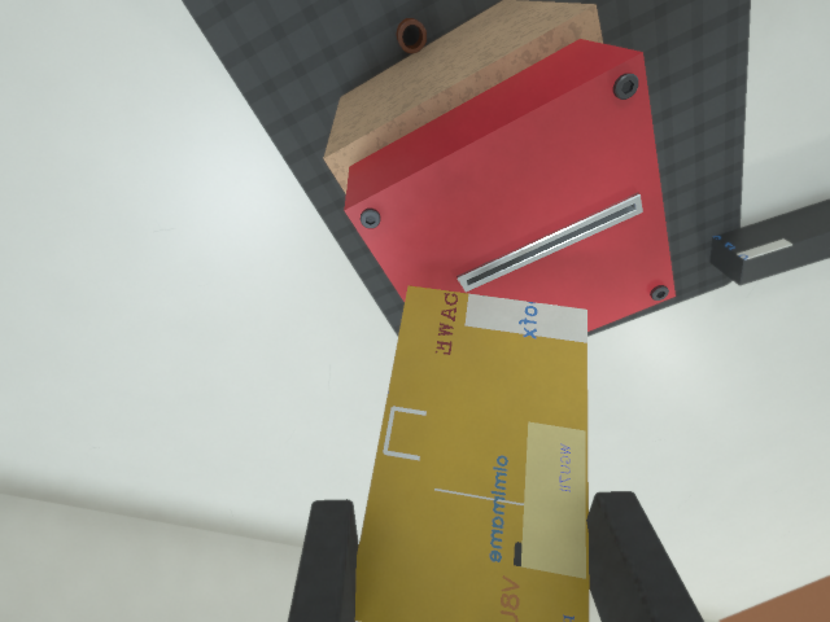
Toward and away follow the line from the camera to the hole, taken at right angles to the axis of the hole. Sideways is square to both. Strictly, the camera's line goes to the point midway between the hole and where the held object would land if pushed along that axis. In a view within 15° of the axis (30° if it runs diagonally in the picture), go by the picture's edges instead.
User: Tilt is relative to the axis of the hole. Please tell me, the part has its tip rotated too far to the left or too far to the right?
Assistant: Too far to the right.
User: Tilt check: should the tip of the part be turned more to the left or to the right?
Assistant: left
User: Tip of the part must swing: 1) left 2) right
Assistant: 1
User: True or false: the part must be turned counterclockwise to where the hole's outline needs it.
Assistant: True
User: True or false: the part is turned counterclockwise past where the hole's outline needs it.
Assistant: False
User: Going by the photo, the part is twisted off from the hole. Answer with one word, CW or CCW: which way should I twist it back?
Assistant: CCW
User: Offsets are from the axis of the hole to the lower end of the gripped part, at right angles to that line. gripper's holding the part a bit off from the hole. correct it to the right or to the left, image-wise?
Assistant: to the right
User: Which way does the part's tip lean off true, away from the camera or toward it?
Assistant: Toward
